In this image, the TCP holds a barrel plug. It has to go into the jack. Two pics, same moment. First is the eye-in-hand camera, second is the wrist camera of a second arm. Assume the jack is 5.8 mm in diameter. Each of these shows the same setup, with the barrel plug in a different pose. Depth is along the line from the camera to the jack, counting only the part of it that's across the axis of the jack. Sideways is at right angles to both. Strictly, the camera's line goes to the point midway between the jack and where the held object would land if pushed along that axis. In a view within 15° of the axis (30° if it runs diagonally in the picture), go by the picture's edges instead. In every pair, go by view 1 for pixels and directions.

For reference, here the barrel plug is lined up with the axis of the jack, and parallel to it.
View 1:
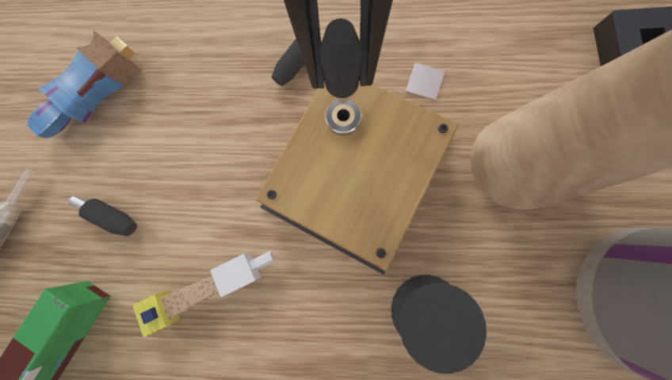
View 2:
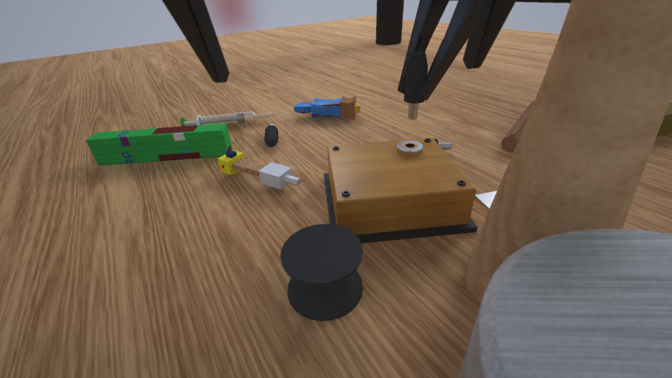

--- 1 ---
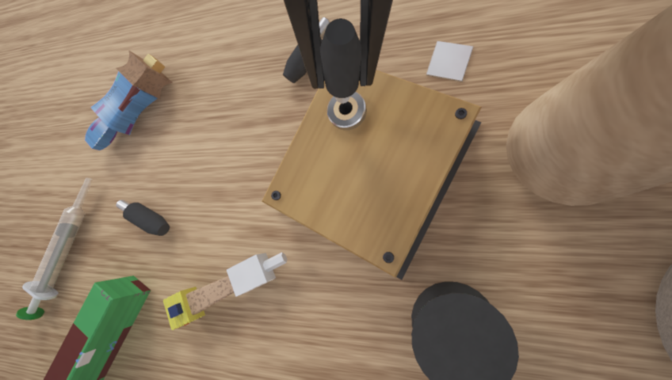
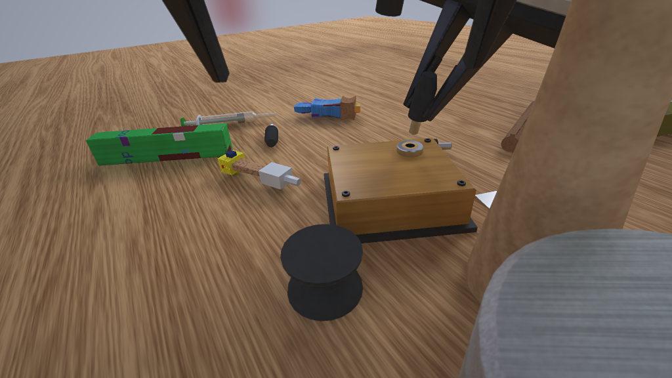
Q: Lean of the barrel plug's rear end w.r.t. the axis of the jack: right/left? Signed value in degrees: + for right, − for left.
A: 11.2

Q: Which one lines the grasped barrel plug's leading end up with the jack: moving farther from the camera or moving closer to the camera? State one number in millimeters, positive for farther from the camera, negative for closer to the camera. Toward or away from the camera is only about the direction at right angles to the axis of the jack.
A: 0
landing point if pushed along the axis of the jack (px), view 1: (347, 105)
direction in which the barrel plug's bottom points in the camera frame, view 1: [0.05, 0.15, 0.99]
